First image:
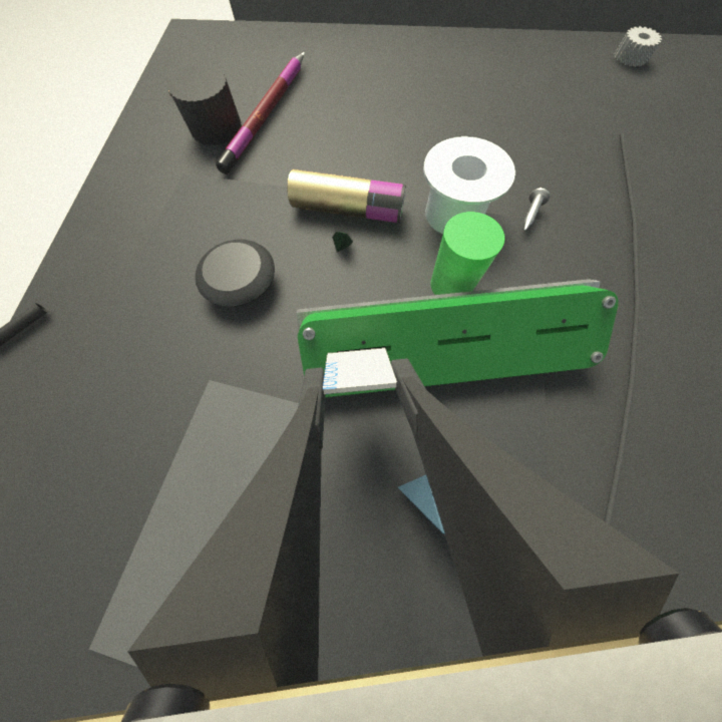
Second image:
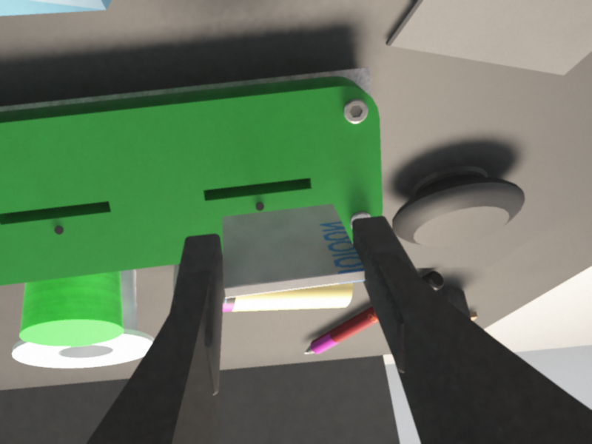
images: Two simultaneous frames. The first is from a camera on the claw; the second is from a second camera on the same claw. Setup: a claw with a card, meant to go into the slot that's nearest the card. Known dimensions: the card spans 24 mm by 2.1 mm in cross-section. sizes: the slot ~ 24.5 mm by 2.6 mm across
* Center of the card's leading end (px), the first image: (356, 353)
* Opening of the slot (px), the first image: (364, 350)
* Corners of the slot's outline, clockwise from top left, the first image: (336, 351), (391, 345), (391, 350), (337, 356)
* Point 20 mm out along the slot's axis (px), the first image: (368, 368)
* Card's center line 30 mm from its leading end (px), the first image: (359, 385)
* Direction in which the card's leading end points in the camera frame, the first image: [-0.05, -0.38, 0.92]
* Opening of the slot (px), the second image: (257, 189)
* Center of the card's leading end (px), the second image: (278, 214)
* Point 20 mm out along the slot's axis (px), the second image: (261, 222)
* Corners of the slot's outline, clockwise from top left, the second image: (203, 190), (310, 177), (311, 188), (204, 201)
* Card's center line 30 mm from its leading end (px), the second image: (294, 278)
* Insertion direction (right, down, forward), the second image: [-0.09, -0.38, 0.92]
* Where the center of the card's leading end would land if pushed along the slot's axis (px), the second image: (275, 199)
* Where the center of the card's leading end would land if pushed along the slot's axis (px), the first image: (355, 345)

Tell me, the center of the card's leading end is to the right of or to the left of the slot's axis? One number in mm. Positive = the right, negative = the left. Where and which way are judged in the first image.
-3.5

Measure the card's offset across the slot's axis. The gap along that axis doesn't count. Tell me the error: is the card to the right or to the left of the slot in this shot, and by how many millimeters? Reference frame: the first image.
To the left, 3.5 millimeters

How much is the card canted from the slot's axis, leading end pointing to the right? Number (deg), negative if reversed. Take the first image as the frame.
1

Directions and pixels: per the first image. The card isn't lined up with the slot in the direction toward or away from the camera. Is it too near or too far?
Too near

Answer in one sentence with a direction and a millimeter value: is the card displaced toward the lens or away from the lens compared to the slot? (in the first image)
It is displaced 3.2 mm toward the lens.

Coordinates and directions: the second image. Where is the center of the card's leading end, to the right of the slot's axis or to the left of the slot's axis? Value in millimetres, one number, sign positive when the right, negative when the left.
3.6

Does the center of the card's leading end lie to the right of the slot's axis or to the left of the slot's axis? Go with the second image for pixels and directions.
Right
